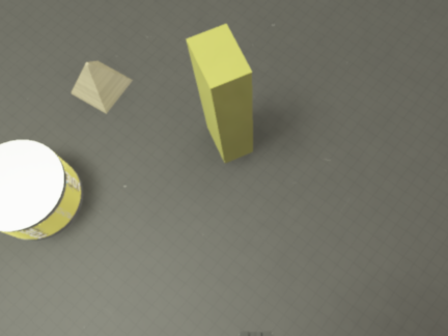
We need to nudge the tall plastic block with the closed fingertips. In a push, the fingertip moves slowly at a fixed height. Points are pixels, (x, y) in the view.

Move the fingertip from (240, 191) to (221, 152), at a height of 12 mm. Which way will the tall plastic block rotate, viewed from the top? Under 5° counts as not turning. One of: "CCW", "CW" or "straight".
CW
